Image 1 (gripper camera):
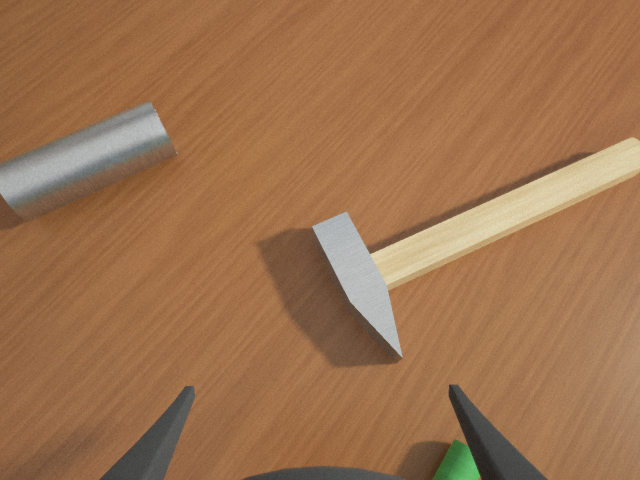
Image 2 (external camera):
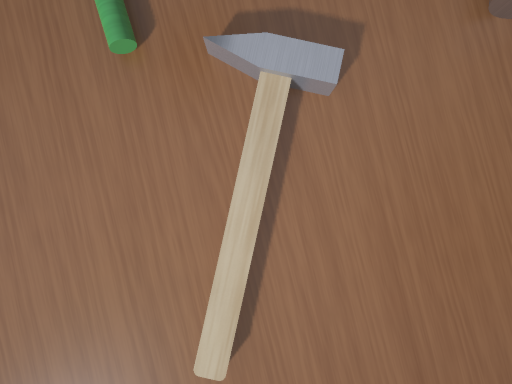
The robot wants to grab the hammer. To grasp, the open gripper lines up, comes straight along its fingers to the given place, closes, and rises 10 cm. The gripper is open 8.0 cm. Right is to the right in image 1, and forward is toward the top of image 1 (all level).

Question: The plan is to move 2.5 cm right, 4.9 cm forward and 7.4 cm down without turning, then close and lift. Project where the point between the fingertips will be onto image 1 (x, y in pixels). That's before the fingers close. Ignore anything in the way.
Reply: [370, 299]

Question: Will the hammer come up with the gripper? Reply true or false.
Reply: true
